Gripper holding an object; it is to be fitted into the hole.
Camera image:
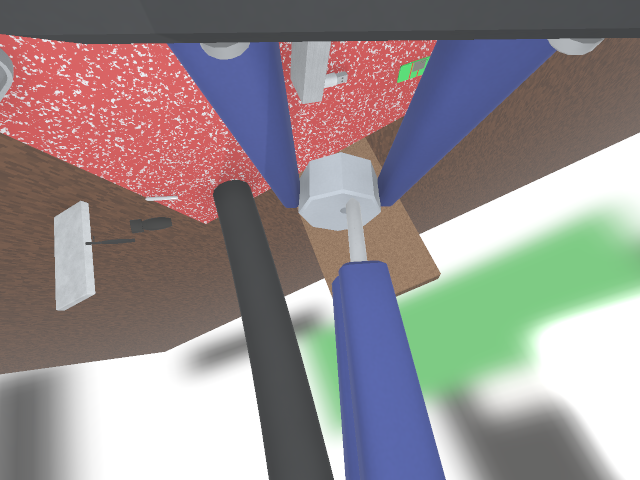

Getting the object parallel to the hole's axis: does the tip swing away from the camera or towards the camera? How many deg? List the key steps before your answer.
If it were straight, the object would be seen about 59° from end-on
It's seen about 46° from end-on
Its tail end leans 59 - 46 = 13° towards the camera, so its tip points away from the camera
=> Towards, 13 deg
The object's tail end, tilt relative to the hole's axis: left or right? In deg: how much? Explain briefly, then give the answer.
Tip at (352,199)
20 mm back along its center line: (357,248)
If it were straight, that would be at (356,256)
The difference has a component of 1.6 px right
At about 3.4 px/mm, that's 1.6 / 3.4 = 0.5 mm
Its tail end leans asin(0.5 / 20) = 1° that way, so its tip points left
=> Right, 1 deg
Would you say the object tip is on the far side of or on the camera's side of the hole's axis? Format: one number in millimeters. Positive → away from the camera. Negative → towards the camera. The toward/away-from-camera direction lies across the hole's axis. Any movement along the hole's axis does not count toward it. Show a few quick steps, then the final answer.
Tip at (352,199), hole at (346,210)
Gap along the axis ≈ 1.2 mm
Pushed straight in, it lands at (351,196)
Its miss has a component of 13.8 px towards the camera
Scale that way ≈ 1.45 px/mm
Offset = 13.8 / 1.45 = 9.5 mm
=> -9.5
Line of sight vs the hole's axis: 61 deg
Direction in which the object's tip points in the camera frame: [-0.01, -0.80, 0.60]
